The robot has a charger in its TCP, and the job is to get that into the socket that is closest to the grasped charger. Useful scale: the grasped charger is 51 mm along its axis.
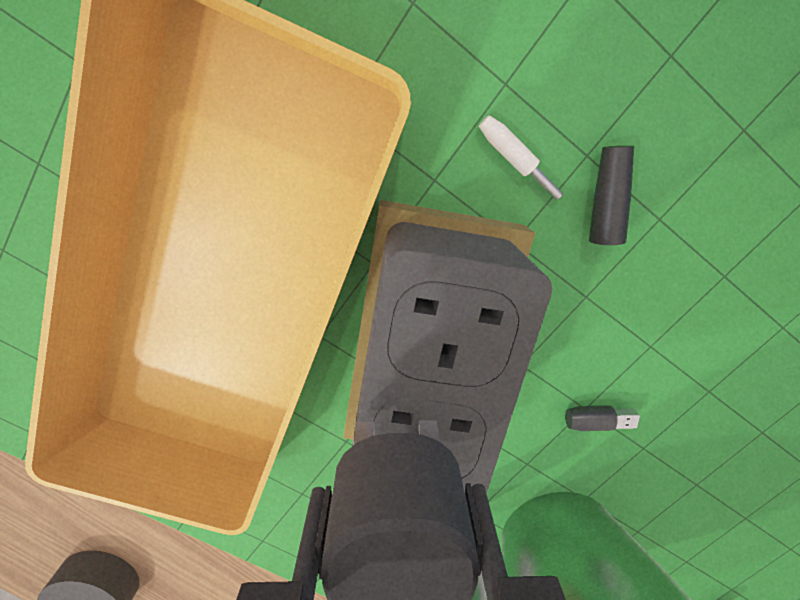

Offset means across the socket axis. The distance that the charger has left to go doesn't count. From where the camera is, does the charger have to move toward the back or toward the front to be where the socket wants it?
back
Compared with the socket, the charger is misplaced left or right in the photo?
Left
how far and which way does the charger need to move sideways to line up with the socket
11.2 mm right
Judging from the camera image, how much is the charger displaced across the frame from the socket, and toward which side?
11.2 mm toward the left
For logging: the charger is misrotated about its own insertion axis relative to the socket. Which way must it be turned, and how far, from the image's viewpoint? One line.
clockwise 10.3 degrees
